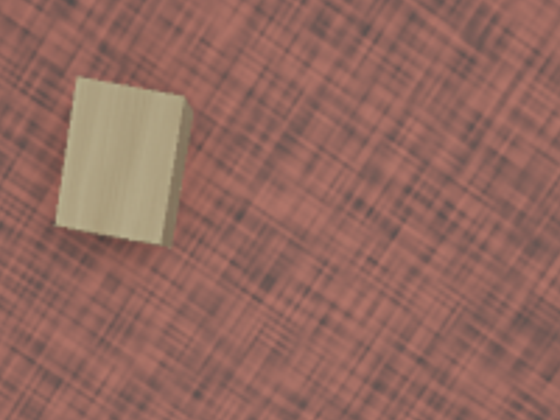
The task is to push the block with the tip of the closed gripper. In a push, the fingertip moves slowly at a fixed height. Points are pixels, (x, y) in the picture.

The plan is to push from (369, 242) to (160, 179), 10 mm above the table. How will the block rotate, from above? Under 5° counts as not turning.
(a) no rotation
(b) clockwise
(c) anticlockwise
a

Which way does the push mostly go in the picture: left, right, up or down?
left
